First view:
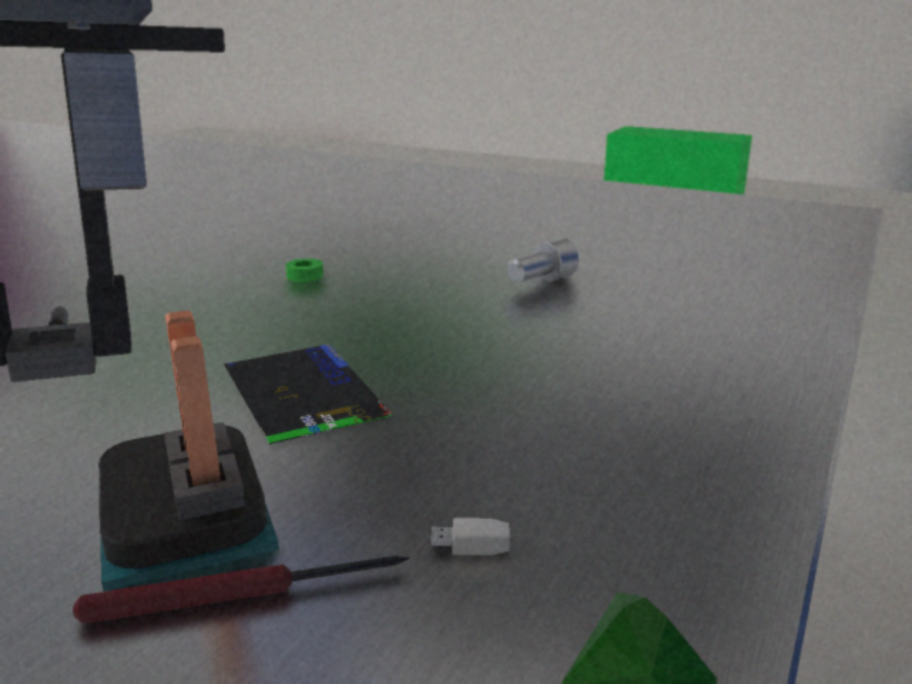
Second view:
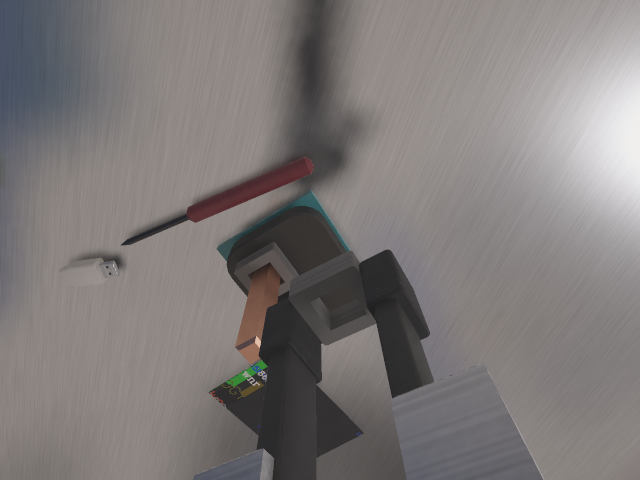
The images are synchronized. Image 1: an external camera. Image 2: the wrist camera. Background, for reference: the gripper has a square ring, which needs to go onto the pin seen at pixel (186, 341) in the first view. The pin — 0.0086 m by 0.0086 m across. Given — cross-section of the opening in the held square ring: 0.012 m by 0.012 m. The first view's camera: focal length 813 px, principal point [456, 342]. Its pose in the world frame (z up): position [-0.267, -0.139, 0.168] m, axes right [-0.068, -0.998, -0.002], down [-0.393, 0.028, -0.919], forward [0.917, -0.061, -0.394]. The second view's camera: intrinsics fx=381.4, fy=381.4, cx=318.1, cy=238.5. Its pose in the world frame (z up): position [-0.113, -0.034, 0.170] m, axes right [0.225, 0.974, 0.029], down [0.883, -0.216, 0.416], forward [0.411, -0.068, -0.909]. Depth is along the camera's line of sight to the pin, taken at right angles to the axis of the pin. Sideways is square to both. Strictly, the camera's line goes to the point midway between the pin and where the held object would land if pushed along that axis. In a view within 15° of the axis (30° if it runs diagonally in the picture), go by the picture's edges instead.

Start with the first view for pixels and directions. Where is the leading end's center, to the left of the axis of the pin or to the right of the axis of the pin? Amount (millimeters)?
Left, 36.2 mm

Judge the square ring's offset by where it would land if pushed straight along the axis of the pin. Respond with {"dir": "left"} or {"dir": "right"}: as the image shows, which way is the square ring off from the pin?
{"dir": "left"}

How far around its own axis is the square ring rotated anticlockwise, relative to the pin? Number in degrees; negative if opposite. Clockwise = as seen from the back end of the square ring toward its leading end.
-1

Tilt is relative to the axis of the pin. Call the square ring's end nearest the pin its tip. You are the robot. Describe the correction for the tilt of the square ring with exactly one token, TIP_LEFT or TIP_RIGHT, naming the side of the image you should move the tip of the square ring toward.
TIP_RIGHT

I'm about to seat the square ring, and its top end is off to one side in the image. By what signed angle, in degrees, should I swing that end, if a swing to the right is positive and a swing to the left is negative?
-3°

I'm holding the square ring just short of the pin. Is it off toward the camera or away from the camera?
It's off toward the camera.

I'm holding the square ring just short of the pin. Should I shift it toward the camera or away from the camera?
I should shift it away from the camera.

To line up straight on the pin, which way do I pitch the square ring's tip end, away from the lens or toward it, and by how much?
Away from the lens, 2°

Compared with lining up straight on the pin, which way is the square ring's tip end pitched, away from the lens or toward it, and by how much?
Toward the lens, 2°

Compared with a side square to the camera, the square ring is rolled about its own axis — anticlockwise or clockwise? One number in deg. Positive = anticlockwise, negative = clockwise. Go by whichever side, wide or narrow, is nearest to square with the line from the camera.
-6
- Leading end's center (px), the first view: [55, 365]
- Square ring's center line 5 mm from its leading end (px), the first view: [53, 348]
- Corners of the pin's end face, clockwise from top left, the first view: [174, 339], [195, 336], [197, 343], [176, 346]
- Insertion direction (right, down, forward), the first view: [0.00, 0.92, 0.39]
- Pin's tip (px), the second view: [252, 352]
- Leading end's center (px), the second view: [337, 290]
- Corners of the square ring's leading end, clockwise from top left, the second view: [289, 280], [351, 248], [383, 300], [324, 327]
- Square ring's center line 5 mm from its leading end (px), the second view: [338, 300]
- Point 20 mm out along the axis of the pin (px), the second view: [243, 401]
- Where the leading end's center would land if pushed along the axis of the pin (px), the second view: [336, 288]
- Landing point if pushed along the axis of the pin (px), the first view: [56, 368]
